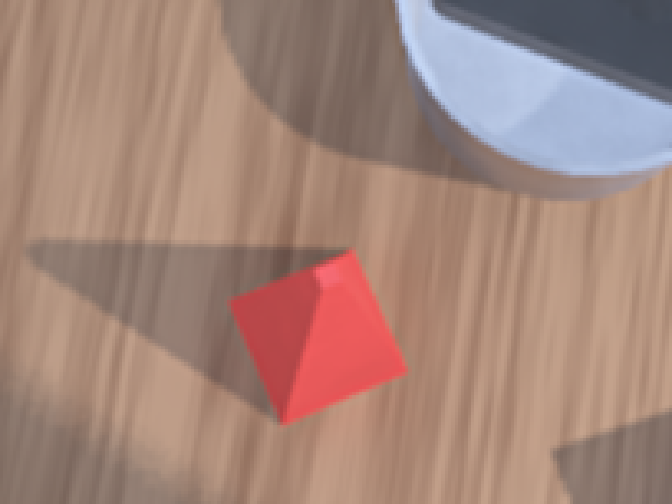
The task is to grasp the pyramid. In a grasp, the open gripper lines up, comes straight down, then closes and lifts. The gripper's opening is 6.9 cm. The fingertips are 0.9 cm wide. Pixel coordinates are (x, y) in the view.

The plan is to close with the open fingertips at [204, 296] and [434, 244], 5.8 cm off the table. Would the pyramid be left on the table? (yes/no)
no
